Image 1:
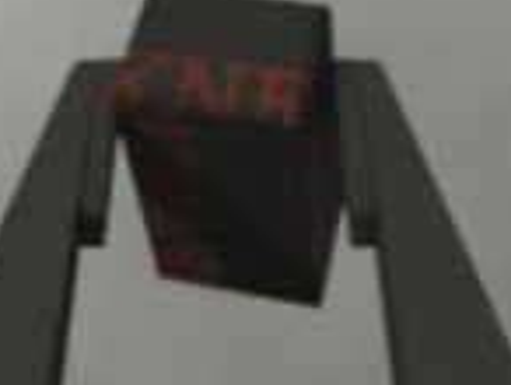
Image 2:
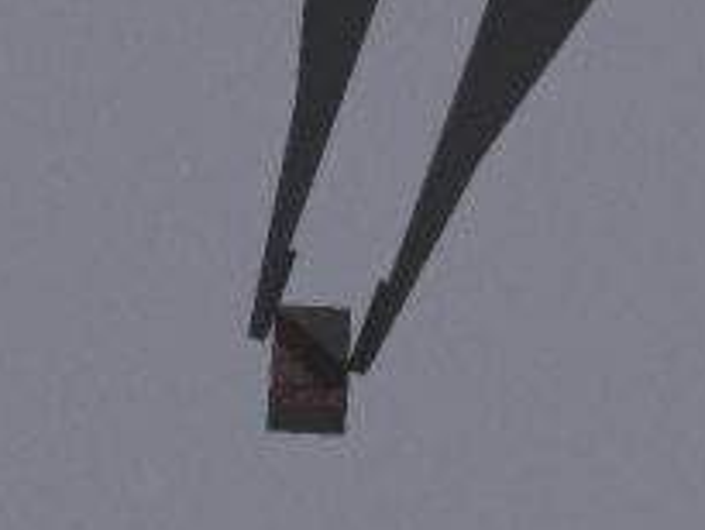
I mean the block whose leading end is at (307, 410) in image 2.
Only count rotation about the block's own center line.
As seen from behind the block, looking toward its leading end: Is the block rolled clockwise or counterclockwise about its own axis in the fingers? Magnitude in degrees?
clockwise, 14.4 degrees
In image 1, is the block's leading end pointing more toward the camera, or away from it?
away
